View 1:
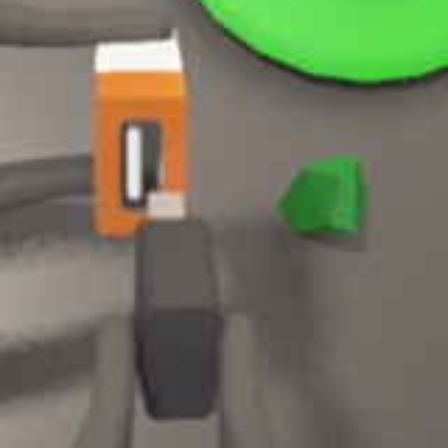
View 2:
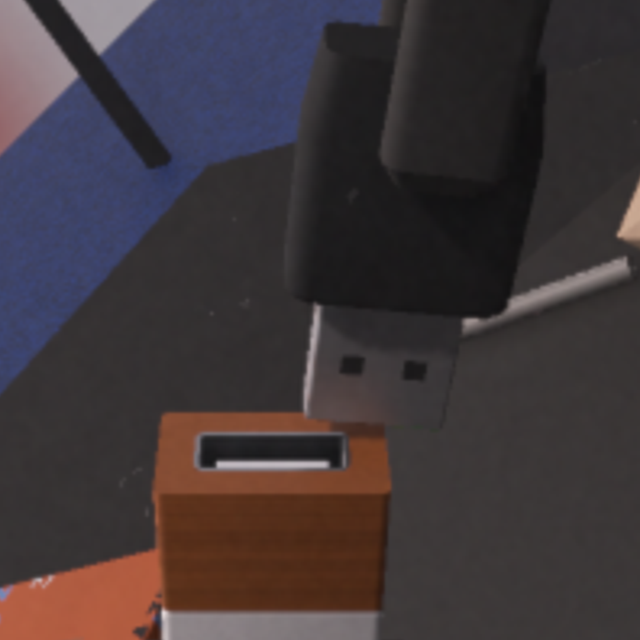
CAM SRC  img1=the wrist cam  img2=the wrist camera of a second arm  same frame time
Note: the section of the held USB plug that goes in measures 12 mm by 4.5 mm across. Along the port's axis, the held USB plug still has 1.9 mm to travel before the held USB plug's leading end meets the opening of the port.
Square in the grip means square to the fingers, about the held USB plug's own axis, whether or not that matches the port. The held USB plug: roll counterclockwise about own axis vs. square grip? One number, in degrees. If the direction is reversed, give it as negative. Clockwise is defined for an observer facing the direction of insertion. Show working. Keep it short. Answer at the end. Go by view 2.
Across its tip, its midline runs from [304, 406] to [439, 418]
Square in the fingers, that would run from [304, 406] to [439, 418]
So it's rolled about 0°
Answer: 0

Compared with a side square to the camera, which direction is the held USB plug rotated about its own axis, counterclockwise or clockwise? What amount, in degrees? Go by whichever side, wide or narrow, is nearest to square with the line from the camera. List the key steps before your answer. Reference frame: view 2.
Across its tip, its midline runs from [304, 406] to [439, 418]
Square to the camera, that would run from [304, 401] to [439, 423]
So it's rolled about 8° counterclockwise
Answer: counterclockwise, 8 deg

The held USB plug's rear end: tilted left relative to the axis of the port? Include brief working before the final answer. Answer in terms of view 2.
Tip at [372, 412]
10 mm back along its center line: [389, 309]
If it were straight, that would be at [377, 310]
The difference has a component of 11.9 px right
At about 12.07 px/mm, that's 11.9 / 12.07 = 1.0 mm
Its rear end leans asin(1.0 / 10) = 6° that way, so its tip points left
Answer: no

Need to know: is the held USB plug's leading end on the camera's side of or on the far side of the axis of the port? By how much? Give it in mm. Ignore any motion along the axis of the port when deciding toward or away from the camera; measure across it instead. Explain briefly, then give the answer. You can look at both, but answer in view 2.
View 2: tip at [372, 412], port at [272, 451]
View 1: tip at [164, 230], port at [140, 166]
Let g be the gap along the axis, d the offset away from view 2's camera, and s the offset to the right in view 2
s ≈ 8.6 mm
In view 2 it looks 3.4 mm out along the axis: 0.83 g + 0.56 d - 0.03 s = 3.4
In view 1 it looks 2.9 mm across the axis (right is positive): 1.0 d - 0.08 s = 2.9
Solving: g = 2.0 mm, d = 3.6 mm
Answer: far side, 3.6 mm

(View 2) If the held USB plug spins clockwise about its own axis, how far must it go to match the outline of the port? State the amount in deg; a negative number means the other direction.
0

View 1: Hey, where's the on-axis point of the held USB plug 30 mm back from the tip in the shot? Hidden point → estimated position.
[180, 359]

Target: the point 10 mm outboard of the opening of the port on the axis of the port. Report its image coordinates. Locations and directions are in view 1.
[142, 194]

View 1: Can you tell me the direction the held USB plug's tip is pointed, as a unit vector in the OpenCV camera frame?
[-0.05, -0.50, 0.86]

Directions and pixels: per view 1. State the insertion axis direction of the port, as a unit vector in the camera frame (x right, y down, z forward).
[-0.02, -0.42, 0.91]

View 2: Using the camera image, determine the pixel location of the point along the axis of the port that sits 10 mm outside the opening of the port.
[272, 349]

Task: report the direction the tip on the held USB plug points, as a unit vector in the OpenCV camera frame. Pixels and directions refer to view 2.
[-0.10, 0.79, 0.60]

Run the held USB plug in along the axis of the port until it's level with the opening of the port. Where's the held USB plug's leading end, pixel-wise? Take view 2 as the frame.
[371, 430]

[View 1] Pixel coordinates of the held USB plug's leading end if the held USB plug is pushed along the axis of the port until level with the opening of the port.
[164, 225]

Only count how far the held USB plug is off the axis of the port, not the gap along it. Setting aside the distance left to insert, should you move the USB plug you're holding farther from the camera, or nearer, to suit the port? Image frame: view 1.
Nearer

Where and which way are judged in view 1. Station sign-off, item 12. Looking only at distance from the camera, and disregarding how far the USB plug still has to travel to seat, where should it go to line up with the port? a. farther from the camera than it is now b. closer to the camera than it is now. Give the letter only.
b

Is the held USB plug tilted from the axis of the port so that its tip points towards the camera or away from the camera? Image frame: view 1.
towards

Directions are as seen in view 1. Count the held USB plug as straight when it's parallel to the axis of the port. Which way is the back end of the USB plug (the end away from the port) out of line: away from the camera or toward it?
Away from the camera
